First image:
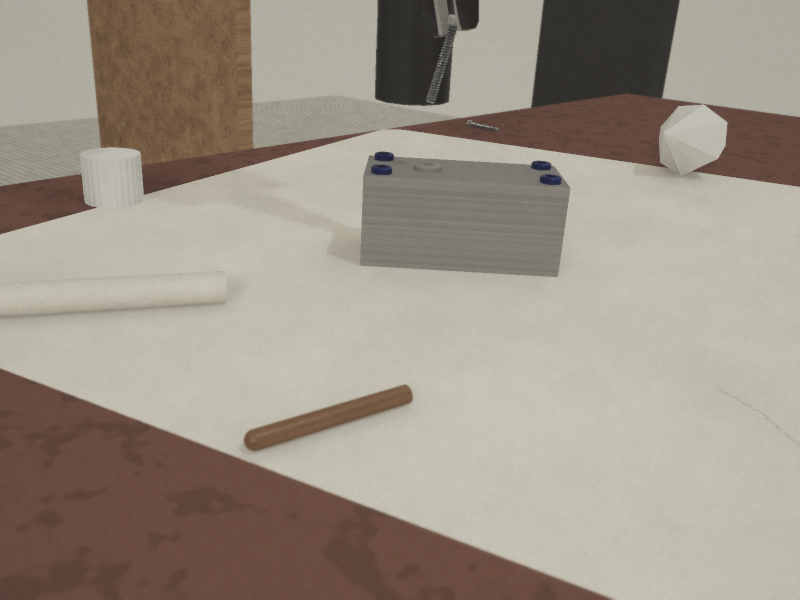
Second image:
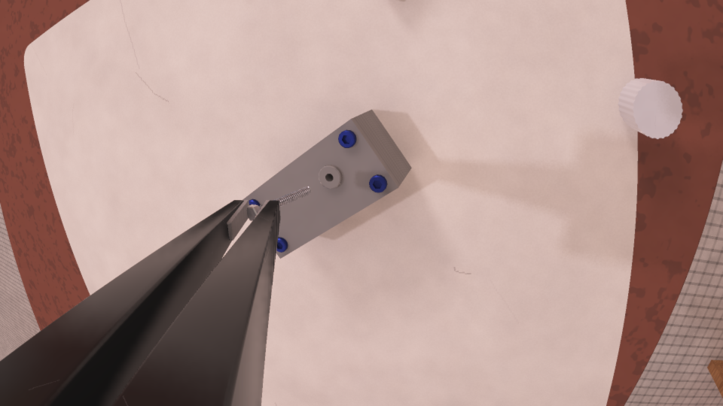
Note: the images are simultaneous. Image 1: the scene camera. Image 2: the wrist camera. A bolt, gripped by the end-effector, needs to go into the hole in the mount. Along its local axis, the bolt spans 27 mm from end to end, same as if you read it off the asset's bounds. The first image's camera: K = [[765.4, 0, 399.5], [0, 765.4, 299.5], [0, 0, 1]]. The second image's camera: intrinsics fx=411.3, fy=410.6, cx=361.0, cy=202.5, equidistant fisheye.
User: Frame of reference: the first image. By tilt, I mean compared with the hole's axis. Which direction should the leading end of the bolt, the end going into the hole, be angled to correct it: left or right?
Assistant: right
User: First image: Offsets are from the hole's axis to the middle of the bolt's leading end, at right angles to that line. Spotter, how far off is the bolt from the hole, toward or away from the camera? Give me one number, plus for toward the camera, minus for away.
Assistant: +1 mm
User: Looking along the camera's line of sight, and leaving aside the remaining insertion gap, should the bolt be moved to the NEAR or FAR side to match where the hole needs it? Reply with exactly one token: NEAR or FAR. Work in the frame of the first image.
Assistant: FAR
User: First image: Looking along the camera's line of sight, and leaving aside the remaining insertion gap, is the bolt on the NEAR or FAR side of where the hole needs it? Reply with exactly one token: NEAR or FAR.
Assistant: NEAR
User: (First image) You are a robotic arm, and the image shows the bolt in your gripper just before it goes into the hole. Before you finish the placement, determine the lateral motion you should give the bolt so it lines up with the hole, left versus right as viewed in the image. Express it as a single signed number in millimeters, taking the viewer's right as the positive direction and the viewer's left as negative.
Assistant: +1 mm
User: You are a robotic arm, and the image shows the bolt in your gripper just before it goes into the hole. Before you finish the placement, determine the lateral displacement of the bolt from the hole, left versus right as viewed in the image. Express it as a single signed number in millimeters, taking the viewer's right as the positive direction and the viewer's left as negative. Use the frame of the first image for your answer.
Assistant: -1 mm
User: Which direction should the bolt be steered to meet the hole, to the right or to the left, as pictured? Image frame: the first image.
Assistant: It should be steered to the right.
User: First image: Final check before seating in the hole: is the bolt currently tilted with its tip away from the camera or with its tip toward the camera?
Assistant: It is tilted with its tip 10° away from the camera.
